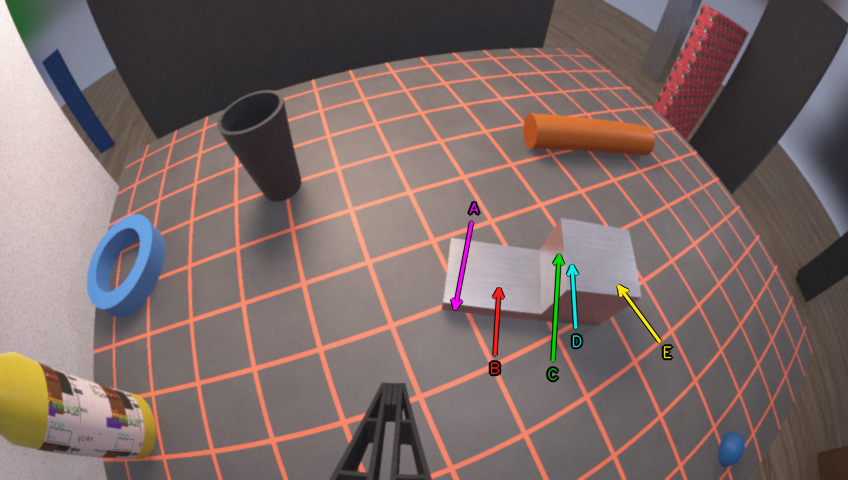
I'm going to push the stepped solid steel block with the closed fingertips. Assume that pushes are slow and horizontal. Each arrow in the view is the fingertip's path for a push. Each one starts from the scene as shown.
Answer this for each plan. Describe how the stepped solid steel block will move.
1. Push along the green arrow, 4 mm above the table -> It slides, and turns counterclockwise by about 30° (seen from above).
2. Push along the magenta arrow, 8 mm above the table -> It slides, and turns counterclockwise by about 40° (seen from above).
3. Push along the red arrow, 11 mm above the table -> It slides, and turns clockwise by about 15° (seen from above).
